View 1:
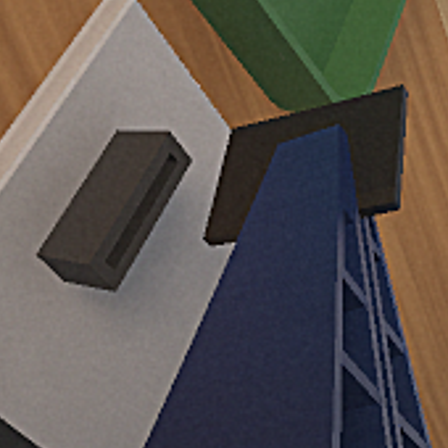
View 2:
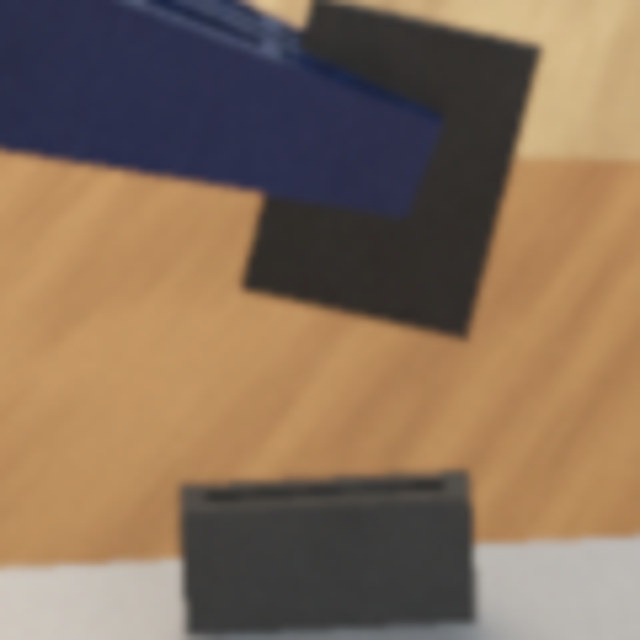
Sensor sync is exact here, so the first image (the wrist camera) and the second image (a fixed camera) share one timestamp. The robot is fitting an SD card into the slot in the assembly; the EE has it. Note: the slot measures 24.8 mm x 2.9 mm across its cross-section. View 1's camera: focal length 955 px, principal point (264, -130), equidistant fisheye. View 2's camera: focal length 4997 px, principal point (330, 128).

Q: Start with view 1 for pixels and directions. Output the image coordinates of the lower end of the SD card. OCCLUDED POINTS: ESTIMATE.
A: (220, 185)
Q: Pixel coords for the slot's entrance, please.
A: (143, 209)
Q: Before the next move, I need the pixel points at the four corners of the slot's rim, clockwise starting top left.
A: (170, 152), (178, 161), (114, 270), (105, 261)
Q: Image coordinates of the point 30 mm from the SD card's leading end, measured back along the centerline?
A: (390, 147)
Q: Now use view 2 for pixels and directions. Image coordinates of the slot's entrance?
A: (324, 490)
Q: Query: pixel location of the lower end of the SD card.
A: (353, 313)
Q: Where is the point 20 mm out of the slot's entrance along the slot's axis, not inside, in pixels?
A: (315, 306)
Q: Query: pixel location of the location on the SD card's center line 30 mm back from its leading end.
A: (422, 38)
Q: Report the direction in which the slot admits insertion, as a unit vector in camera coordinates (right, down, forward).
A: [0.05, 0.96, 0.29]
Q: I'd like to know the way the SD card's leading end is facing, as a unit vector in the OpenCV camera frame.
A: [-0.23, 0.93, 0.27]
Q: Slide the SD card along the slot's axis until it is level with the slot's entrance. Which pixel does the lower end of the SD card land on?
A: (361, 476)
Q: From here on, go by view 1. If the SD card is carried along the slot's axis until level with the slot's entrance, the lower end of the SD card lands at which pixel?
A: (142, 180)
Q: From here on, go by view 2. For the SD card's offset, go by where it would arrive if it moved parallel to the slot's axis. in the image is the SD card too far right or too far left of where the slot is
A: too far right
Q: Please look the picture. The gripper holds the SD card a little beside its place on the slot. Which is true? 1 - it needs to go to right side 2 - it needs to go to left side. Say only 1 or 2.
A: 2
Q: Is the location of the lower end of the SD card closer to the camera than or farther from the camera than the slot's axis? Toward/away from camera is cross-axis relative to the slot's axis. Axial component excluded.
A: Farther
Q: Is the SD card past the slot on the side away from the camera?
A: Yes
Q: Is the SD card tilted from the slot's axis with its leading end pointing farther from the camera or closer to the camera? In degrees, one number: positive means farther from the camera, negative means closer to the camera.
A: 0
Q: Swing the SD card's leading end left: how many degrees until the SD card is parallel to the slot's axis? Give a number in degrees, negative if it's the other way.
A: -16
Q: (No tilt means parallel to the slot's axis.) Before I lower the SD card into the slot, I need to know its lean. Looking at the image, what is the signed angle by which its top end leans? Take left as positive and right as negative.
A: -16°
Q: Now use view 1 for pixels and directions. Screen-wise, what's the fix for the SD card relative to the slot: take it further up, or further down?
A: Take it further down on the screen.
